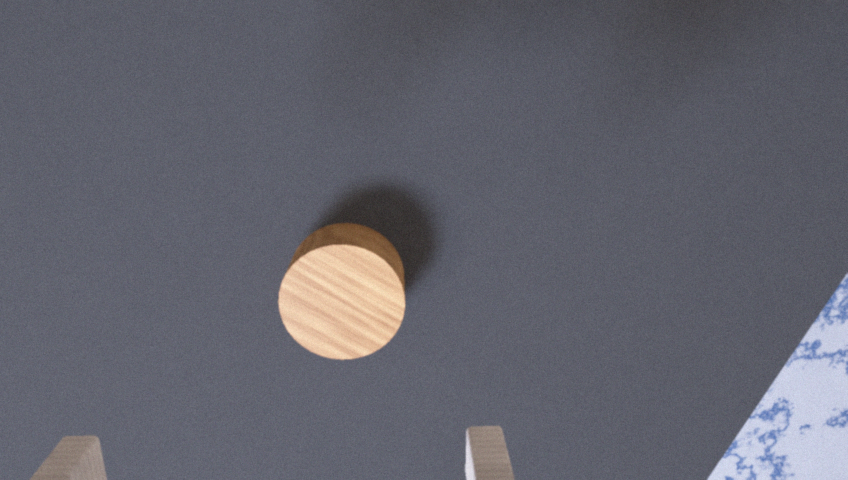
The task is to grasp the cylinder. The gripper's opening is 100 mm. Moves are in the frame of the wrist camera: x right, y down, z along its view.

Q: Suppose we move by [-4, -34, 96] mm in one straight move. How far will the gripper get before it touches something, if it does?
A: All the way

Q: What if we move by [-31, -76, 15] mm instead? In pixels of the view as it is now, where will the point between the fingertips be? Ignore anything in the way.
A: [195, 185]

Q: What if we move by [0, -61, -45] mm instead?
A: [240, 234]

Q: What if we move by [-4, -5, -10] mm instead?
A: [263, 449]
